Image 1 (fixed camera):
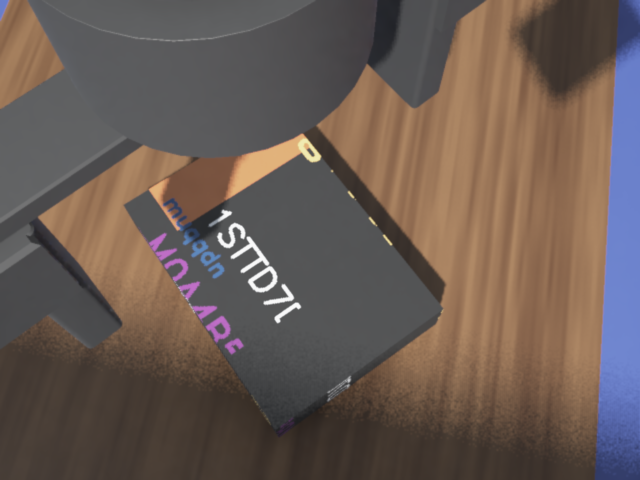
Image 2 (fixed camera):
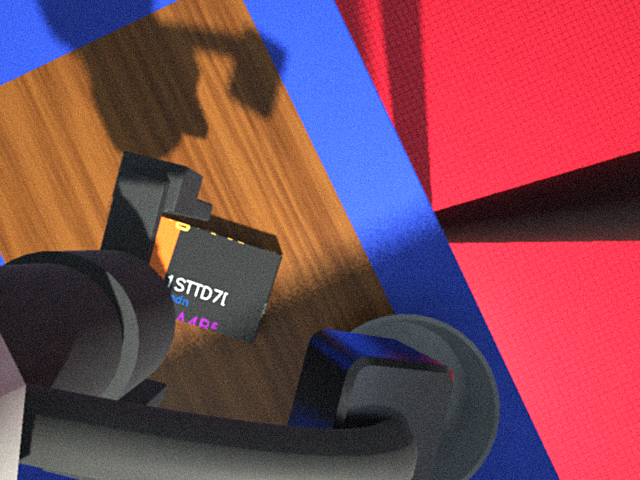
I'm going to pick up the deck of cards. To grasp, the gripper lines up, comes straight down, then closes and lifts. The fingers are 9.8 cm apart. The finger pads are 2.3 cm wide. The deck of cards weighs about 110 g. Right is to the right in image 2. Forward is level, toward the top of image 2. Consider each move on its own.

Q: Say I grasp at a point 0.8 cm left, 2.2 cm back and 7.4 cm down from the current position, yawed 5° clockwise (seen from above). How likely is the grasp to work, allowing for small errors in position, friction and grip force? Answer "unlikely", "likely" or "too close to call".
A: unlikely

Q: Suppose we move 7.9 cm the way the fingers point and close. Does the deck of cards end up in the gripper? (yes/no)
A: yes

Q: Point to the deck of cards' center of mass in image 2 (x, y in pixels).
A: (208, 278)

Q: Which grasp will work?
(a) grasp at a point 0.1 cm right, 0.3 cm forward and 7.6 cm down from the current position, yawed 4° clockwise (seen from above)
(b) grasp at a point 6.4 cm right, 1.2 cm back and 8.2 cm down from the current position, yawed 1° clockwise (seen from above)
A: (a)

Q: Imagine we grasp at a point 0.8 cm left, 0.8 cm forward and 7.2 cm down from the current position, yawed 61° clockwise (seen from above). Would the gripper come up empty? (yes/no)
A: yes
